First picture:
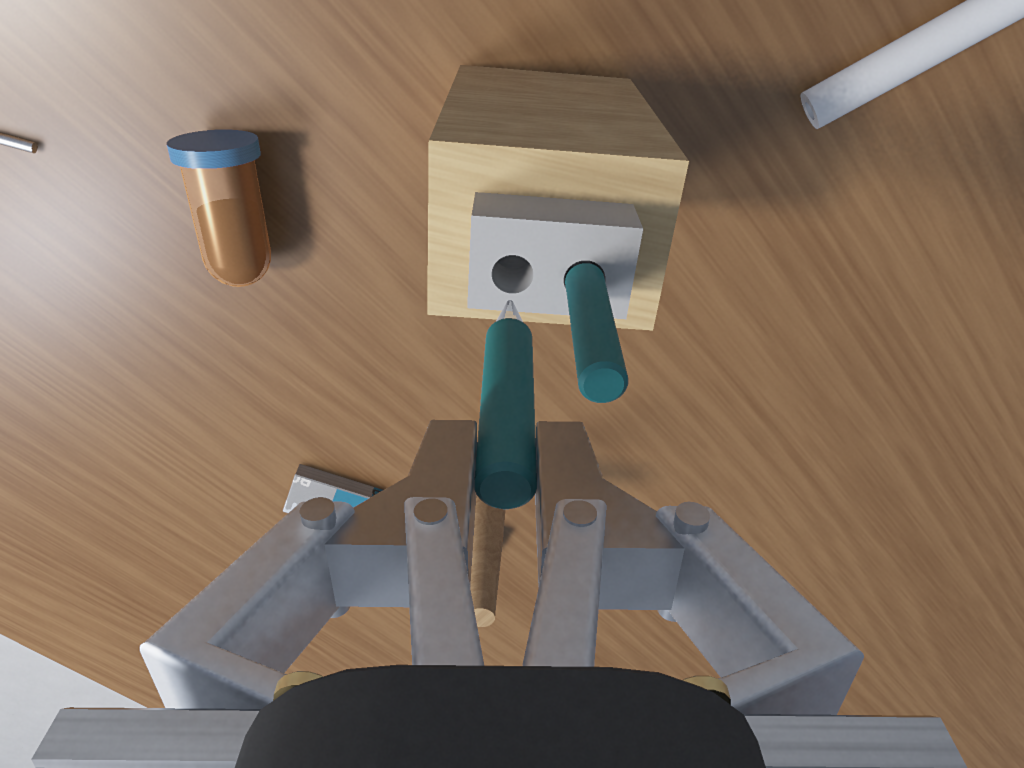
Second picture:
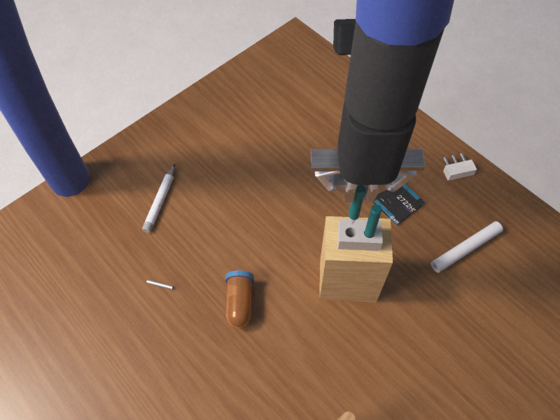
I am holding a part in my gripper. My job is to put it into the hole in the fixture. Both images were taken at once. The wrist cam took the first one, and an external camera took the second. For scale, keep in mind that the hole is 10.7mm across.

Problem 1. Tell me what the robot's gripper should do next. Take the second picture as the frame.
It's lined up and straight, so guide it straight in.
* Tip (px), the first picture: (510, 303)
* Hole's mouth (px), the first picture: (512, 274)
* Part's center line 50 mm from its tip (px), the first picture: (506, 434)
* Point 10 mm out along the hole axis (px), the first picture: (512, 291)
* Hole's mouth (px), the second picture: (350, 232)
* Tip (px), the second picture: (352, 223)
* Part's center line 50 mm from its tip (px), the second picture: (358, 196)
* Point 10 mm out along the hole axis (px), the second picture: (351, 227)
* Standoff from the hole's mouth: 17 mm
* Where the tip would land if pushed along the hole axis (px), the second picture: (350, 231)
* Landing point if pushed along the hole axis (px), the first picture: (510, 272)
